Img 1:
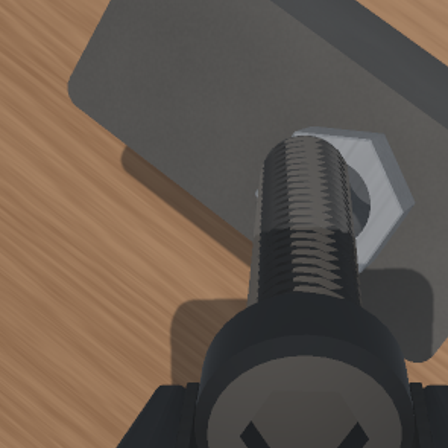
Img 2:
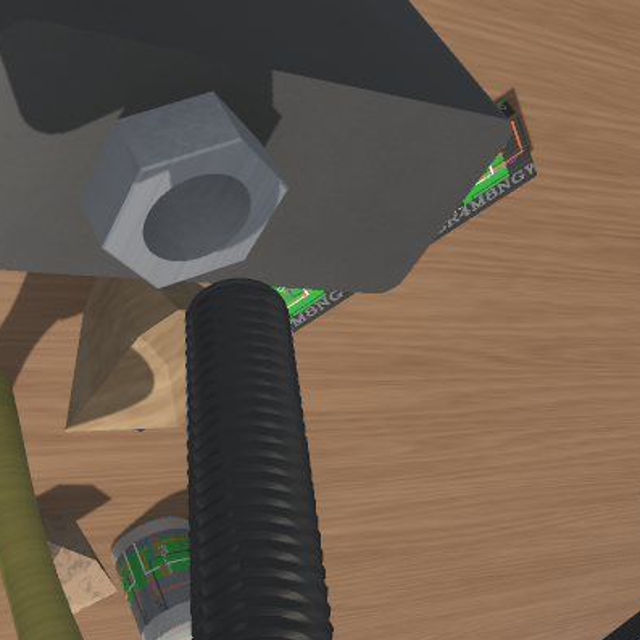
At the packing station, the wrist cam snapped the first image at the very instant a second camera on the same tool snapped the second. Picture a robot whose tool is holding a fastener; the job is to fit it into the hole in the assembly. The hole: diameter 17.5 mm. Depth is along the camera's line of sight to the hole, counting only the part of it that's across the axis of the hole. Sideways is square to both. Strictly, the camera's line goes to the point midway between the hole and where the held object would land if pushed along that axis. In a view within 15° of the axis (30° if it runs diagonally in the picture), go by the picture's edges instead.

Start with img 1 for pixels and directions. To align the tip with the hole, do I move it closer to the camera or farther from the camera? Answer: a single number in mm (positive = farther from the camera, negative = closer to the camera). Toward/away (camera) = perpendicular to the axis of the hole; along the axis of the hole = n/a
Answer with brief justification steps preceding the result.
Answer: Img 1: tip at (304, 175), hole at (326, 203)
Img 2: tip at (237, 317), hole at (197, 219)
Let g be the gap along the axis, d the offset away from img 1's camera, and s the offset downward in img 1
s ≈ -6.6 mm
In img 1 it looks 1.0 mm out along the axis: 0.34 g + 0.94 d + 0.05 s = 1.0
In img 2 it looks 15.6 mm out along the axis: 0.76 g - 0.18 d - 0.63 s = 15.6
Solving: g = 14.2 mm, d = -3.7 mm
So: 3.7
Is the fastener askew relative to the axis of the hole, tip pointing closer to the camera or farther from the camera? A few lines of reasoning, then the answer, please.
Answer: Tip at (304, 175)
50 mm back along its center line: (304, 318)
If it were straight, that would be at (185, 228)
The difference has a component of 51.5 px closer to the camera
At about 6.79 px/mm, that's 51.5 / 6.79 = 7.6 mm
Its back end leans asin(7.6 / 50) = 9° that way, so its tip points farther from the camera
So: Farther
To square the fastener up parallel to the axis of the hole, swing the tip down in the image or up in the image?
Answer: Down
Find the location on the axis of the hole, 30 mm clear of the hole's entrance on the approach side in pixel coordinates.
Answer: (274, 233)
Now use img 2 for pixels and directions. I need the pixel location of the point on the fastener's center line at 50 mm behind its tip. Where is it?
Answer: (258, 593)
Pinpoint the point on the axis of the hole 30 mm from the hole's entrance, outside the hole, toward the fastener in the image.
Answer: (277, 368)
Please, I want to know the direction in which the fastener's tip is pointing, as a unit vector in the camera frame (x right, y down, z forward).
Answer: [-0.04, -0.68, 0.74]
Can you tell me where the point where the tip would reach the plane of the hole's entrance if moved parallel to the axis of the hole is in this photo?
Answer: (202, 251)
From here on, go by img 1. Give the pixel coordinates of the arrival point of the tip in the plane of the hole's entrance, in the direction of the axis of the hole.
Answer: (327, 164)
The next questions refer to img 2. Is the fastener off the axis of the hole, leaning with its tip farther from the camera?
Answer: Yes
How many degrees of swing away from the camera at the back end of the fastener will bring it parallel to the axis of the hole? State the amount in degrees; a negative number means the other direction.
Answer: 18
